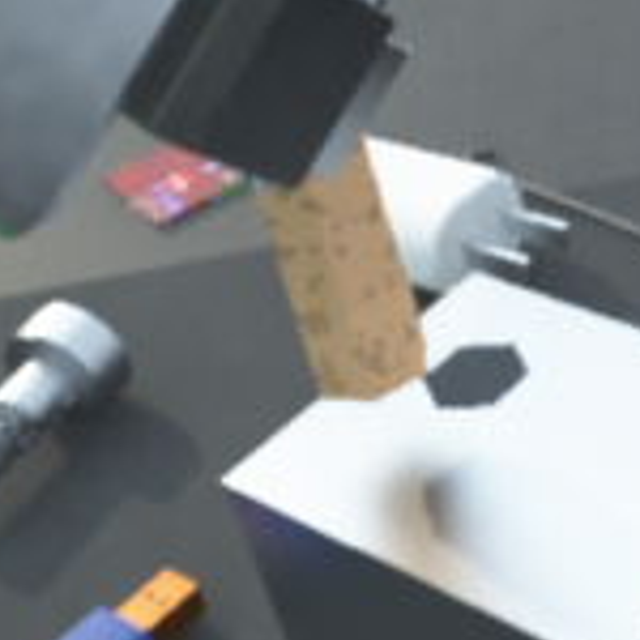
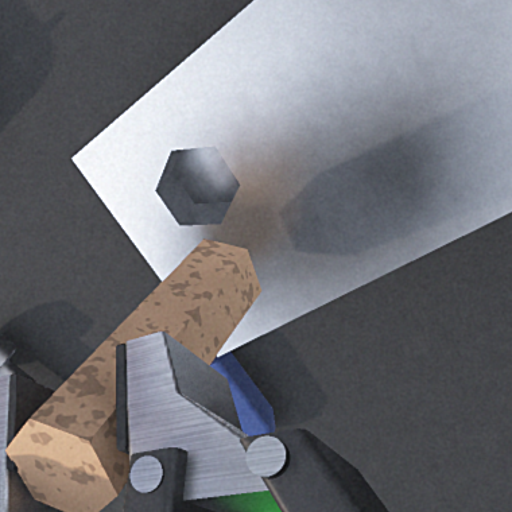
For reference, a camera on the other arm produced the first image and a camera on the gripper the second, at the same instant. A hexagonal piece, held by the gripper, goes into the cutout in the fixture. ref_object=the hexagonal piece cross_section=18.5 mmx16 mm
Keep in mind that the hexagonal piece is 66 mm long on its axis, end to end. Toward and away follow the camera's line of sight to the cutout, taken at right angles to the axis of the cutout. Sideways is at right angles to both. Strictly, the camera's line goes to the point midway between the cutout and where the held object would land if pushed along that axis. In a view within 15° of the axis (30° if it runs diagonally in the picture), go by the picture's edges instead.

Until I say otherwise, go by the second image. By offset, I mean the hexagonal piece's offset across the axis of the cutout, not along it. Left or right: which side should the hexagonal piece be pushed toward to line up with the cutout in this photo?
left
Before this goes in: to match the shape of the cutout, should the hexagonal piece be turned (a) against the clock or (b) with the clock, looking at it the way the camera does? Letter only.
a
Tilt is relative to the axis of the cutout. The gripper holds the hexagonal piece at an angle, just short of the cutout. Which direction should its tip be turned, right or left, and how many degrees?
Left, 7 degrees
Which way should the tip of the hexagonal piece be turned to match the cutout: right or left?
Left
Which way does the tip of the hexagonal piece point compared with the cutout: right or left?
Right
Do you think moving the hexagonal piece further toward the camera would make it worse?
No
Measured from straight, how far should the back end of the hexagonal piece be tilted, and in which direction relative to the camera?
3°, toward the camera
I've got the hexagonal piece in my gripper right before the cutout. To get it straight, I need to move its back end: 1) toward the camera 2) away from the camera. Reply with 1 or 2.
1
